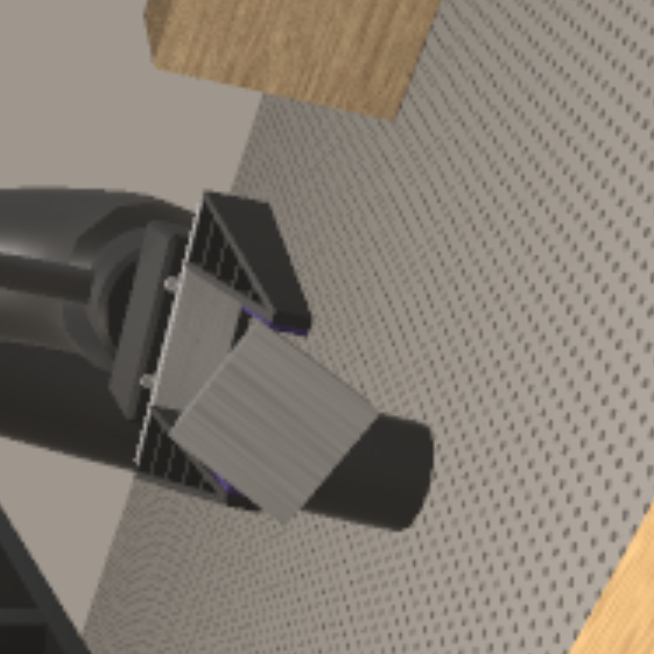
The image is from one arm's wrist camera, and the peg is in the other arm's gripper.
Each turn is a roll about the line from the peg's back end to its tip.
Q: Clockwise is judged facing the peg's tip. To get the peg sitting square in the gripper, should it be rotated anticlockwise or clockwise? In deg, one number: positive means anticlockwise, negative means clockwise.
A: 24.1
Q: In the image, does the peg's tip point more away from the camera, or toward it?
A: toward
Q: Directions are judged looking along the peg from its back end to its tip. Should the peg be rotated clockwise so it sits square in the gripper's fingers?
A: yes
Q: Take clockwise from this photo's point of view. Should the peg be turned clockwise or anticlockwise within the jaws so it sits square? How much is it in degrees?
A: 24.1° anticlockwise
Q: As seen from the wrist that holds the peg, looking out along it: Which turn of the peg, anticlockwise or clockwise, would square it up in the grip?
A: clockwise
